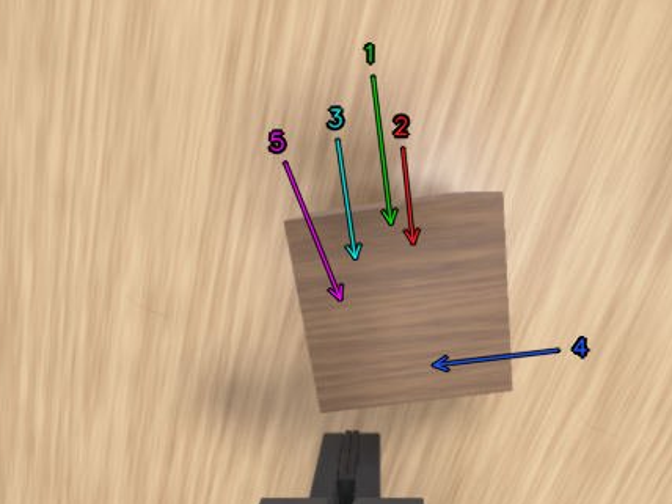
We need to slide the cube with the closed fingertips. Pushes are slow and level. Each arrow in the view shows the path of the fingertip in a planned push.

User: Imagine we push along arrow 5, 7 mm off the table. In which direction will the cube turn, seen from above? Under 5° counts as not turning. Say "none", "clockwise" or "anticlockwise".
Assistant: anticlockwise
